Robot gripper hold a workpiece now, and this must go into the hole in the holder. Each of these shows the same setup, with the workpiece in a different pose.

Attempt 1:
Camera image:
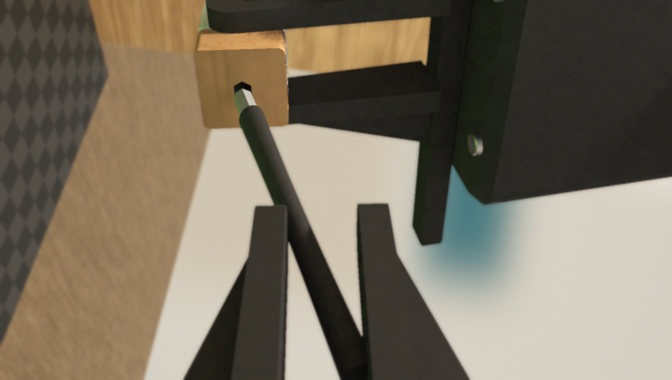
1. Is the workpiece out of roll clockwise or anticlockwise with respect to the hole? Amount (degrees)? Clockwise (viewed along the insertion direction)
3.5° clockwise
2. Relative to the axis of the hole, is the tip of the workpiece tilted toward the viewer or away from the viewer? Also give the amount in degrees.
0.6° toward
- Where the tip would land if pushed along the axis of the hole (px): (242, 90)
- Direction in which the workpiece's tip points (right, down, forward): [-0.32, -0.63, 0.70]

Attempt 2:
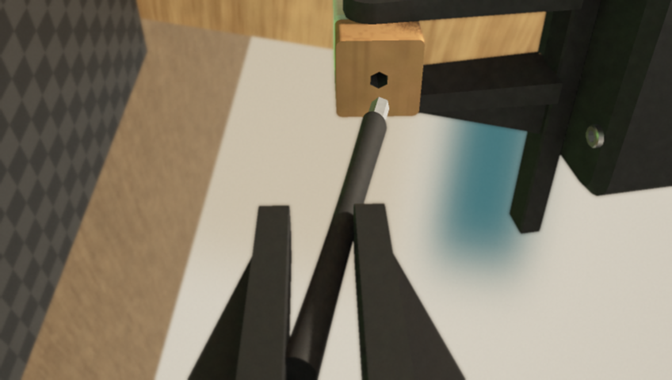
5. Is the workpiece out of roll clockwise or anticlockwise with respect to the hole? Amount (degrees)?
12.6° anticlockwise
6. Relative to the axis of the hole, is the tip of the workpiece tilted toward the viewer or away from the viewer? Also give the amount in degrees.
5.2° away
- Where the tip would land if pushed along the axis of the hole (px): (378, 91)
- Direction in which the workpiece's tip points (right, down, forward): [0.20, -0.60, 0.78]

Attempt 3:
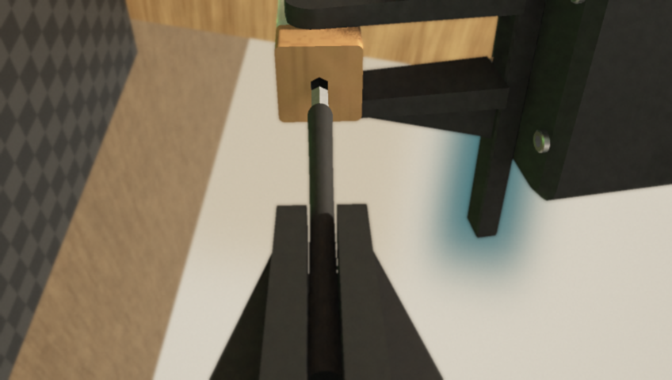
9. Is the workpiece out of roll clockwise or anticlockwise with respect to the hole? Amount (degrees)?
0.0°
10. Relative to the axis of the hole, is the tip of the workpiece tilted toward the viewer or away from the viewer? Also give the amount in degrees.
0.0°
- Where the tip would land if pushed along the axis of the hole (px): (319, 85)
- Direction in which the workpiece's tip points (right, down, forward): [-0.03, -0.65, 0.76]

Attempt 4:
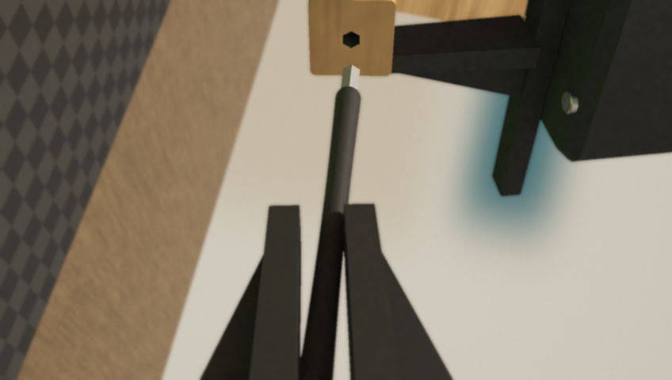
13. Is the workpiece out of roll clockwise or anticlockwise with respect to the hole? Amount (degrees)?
3.6° clockwise
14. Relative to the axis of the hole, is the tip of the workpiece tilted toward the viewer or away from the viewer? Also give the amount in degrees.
4.4° toward
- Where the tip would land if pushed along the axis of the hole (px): (351, 39)
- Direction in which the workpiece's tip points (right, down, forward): [0.09, -0.75, 0.66]

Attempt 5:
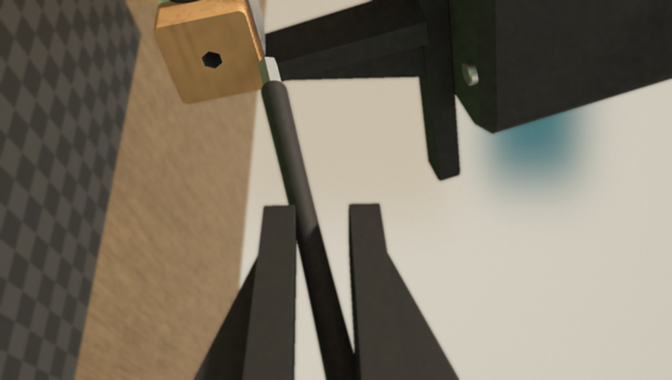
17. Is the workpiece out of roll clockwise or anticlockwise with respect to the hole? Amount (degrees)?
3.1° anticlockwise
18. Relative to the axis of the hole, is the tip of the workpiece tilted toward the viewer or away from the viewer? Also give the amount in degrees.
7.6° toward
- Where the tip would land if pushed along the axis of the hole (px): (267, 57)
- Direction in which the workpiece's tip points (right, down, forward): [-0.22, -0.78, 0.58]

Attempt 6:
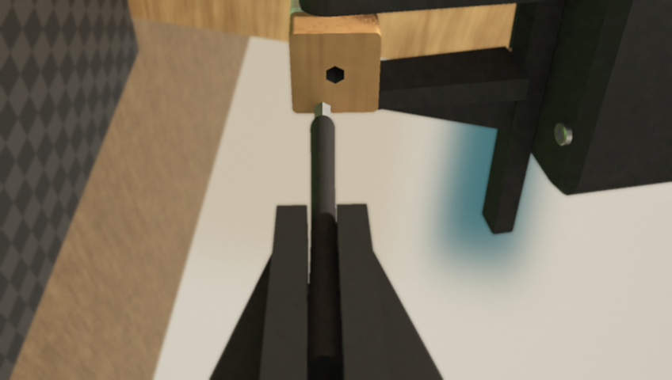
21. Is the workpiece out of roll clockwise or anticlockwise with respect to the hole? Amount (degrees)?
0.0°
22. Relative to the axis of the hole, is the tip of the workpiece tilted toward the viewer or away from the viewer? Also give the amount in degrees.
5.4° away
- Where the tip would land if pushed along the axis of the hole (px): (322, 108)
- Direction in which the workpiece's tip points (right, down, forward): [-0.02, -0.58, 0.82]

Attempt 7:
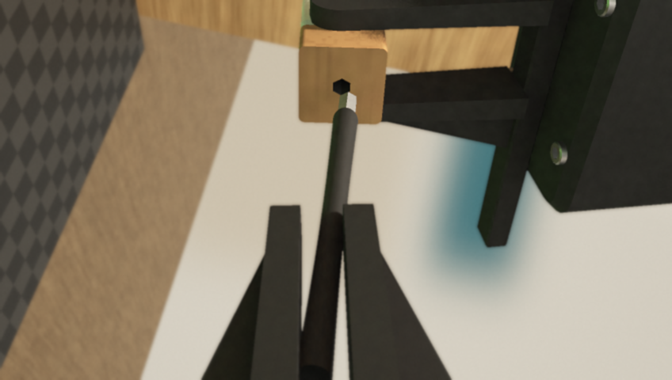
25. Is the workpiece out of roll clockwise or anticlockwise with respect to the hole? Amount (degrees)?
1.7° anticlockwise
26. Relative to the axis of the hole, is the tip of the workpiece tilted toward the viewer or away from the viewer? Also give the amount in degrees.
1.5° away
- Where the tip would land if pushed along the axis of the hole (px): (347, 91)
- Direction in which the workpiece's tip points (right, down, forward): [0.08, -0.63, 0.78]

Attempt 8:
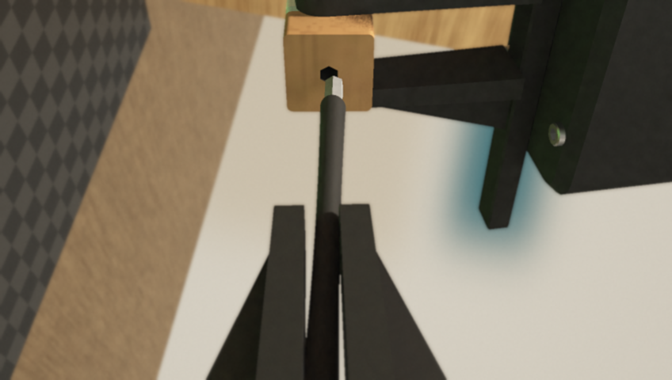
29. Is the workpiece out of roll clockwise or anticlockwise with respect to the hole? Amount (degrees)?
5.8° anticlockwise
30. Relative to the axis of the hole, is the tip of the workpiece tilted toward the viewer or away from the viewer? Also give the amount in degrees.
2.0° toward
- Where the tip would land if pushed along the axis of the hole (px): (334, 79)
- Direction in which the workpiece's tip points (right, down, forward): [0.02, -0.70, 0.71]
